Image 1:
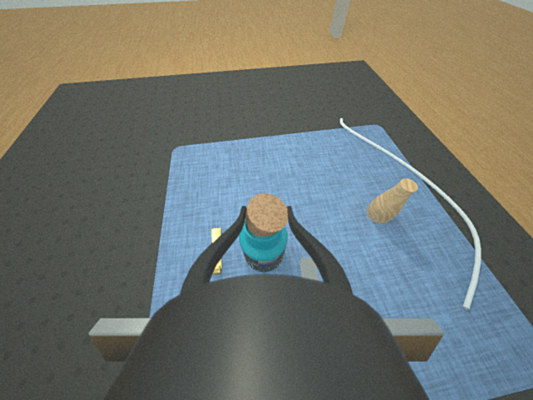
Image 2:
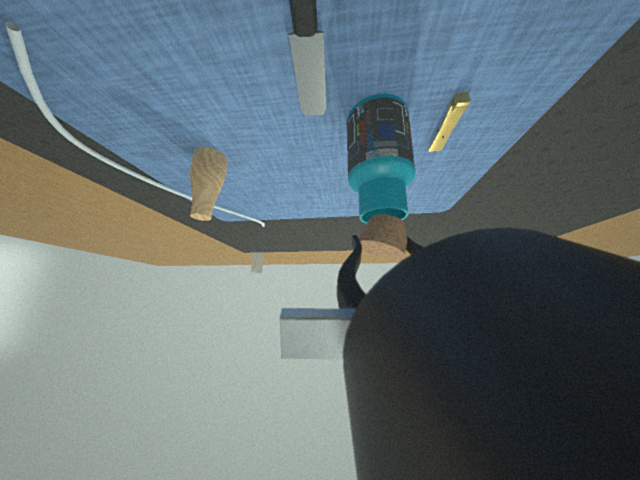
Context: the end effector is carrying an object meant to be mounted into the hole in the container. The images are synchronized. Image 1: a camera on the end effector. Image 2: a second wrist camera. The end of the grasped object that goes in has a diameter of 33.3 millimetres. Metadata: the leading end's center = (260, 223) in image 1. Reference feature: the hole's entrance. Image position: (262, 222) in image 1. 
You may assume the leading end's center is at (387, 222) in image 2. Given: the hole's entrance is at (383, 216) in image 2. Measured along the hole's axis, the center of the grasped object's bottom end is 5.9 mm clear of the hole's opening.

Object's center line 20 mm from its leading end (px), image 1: (267, 213)
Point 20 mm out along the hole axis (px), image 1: (262, 212)
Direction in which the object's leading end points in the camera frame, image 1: [-0.31, 0.51, 0.81]
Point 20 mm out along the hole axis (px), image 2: (384, 241)
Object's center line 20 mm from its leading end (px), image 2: (381, 246)
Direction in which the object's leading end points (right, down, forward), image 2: [0.32, -0.91, 0.26]
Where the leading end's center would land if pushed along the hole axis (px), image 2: (387, 215)
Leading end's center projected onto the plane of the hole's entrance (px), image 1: (260, 225)

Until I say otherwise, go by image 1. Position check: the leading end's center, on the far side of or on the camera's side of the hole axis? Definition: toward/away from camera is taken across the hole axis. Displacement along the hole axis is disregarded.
Camera's side

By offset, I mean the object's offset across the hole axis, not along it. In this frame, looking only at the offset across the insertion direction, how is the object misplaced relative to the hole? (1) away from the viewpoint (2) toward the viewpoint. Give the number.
2

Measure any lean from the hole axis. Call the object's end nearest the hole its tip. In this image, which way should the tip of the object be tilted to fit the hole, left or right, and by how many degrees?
Right, 18 degrees

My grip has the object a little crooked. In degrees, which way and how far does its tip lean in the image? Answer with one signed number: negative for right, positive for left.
18°

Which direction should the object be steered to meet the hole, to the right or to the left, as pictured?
It should be steered to the right.

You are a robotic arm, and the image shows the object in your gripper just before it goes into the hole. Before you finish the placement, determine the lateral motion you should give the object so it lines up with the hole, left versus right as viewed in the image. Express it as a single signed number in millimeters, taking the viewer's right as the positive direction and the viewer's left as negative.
+2 mm

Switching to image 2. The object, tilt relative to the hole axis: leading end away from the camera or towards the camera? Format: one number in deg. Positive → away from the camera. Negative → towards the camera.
5

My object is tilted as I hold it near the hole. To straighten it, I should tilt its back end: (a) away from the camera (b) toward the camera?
a
